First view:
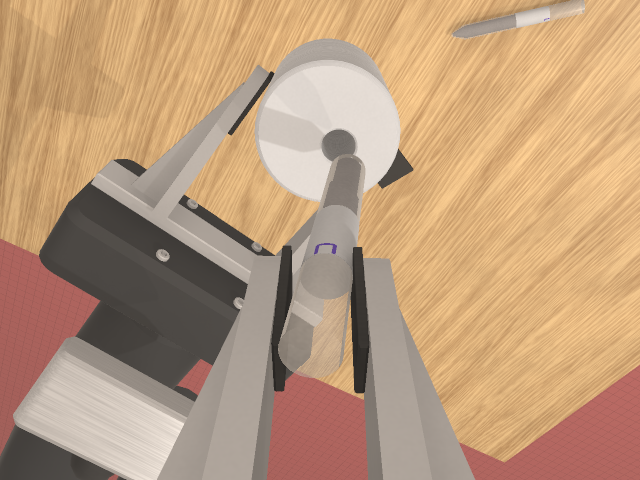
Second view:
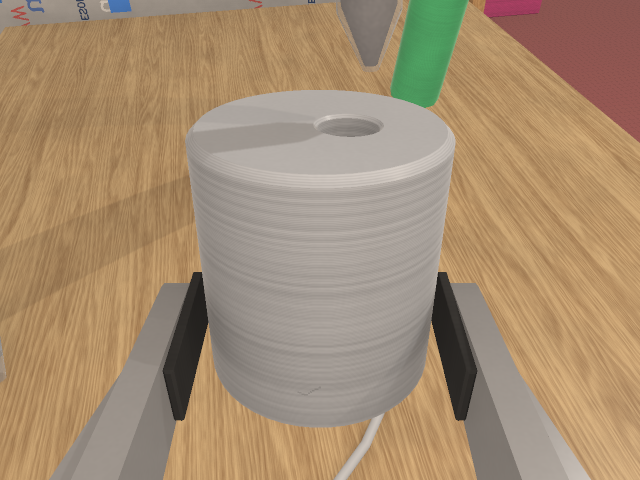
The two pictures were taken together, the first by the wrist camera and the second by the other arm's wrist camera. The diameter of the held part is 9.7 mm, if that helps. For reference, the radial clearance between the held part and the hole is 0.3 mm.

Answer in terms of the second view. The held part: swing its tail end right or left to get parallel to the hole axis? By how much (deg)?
4 deg right
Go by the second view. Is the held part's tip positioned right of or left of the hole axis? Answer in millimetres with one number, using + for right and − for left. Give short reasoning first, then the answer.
Tip at (370, 69), hole at (348, 124)
Gap along the axis ≈ 8.5 mm
Pushed straight in, it lands at (368, 122)
Its miss has a component of 19.7 px right
Scale that way ≈ 6.13 px/mm
Offset = 19.7 / 6.13 = 3.2 mm
Answer: 3.2
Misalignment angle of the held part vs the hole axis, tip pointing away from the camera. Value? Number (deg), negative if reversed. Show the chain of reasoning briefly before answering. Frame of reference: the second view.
If it were straight, the held part would be seen about 77° from end-on
It's seen about 73° from end-on
Its tail end leans 77 - 73 = 4° toward the camera, so its tip points away from the camera
Answer: 4
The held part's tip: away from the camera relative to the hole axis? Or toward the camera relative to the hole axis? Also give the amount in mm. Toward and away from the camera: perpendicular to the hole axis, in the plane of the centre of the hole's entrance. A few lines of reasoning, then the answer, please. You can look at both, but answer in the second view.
The second view: tip at (370, 69), hole at (348, 124)
The first view: tip at (349, 160), hole at (338, 146)
Let g be the gap along the axis, d the offset away from the second view's camera, and s the offset to the right in the second view
s ≈ 3.2 mm
In the second view it looks 8.4 mm out along the axis: 0.95 g + 0.32 d - 0.01 s = 8.4
In the first view it looks 4.0 mm out along the axis: 0.3 g - 0.66 d + 0.68 s = 4.0
Solving: g = 8.5 mm, d = 1.1 mm
Answer: 1.1 mm away
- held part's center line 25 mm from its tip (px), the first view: (343, 193)
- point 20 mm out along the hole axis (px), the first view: (339, 170)
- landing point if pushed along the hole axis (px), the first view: (348, 151)
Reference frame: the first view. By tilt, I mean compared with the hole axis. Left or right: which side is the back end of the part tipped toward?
Left
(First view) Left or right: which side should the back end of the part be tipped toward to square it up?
Right
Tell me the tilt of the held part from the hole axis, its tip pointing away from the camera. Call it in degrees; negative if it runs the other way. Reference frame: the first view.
1
